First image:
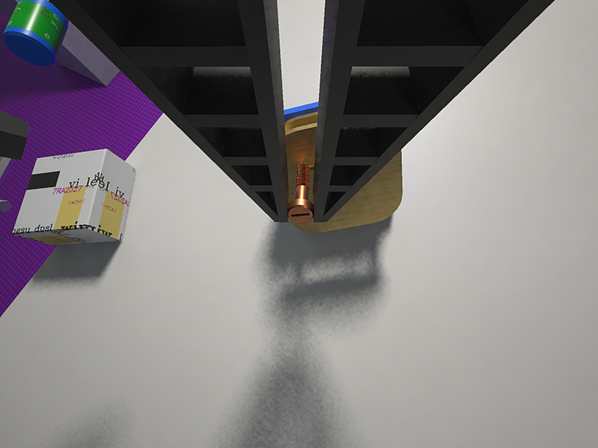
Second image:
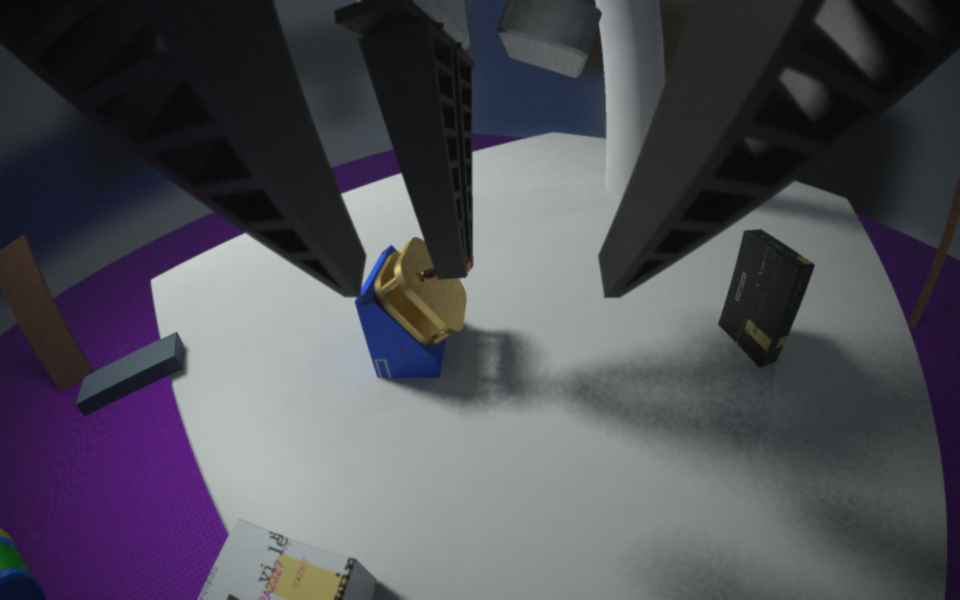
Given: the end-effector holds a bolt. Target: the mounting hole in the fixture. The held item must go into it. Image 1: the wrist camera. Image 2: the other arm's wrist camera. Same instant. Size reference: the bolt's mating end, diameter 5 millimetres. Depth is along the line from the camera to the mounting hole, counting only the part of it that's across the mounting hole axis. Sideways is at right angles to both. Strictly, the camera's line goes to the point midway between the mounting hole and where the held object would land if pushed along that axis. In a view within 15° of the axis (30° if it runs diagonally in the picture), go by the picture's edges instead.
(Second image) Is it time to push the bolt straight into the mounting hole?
Not yet. Swing the bolt's tail end 16° up in the image, pivoting on its tip. Shift the bolt 2.7 mm away from the camera. Then push it straight in.
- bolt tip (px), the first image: [303, 167]
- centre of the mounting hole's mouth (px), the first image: [310, 163]
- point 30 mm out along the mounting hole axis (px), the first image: [312, 202]
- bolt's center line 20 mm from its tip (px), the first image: [301, 205]
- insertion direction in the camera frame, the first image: [0.01, -0.59, 0.81]
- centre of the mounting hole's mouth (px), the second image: [420, 277]
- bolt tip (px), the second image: [424, 275]
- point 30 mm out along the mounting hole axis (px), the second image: [465, 245]
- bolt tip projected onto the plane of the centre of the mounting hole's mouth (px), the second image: [419, 279]
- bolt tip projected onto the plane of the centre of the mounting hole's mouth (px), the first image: [303, 163]
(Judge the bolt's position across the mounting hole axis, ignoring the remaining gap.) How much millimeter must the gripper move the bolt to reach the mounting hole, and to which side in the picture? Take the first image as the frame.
2.7 mm to the right
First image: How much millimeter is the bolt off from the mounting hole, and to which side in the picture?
2.7 mm to the left
